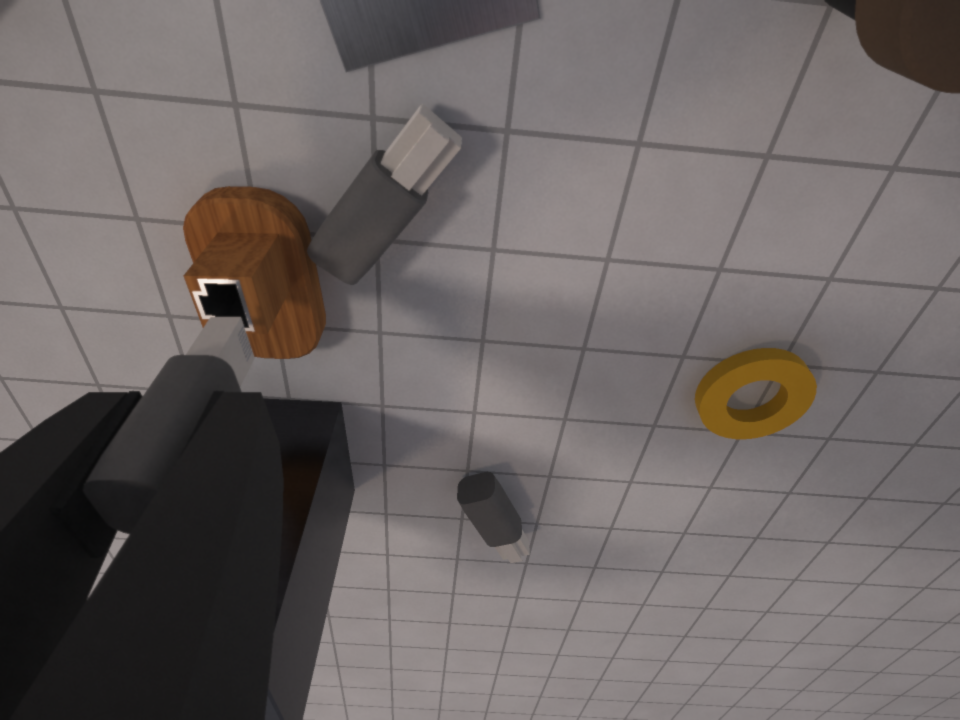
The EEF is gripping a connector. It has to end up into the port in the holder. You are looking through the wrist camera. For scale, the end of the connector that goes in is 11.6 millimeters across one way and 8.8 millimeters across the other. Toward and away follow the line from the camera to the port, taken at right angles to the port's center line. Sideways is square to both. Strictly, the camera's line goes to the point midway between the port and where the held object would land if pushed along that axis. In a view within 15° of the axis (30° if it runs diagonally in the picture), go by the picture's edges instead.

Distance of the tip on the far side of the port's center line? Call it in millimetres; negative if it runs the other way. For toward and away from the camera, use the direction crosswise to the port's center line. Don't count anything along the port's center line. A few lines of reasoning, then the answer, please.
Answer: Tip at [233, 337], port at [227, 305]
Gap along the axis ≈ 7.4 mm
Pushed straight in, it lands at [244, 318]
Its miss has a component of 2.3 px further from the camera
Scale that way ≈ 3.24 px/mm
Offset = 2.3 / 3.24 = 0.7 mm
Answer: 0.7
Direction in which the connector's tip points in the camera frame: [0.02, -0.64, 0.77]
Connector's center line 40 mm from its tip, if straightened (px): [150, 482]
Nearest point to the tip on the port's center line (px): [214, 325]
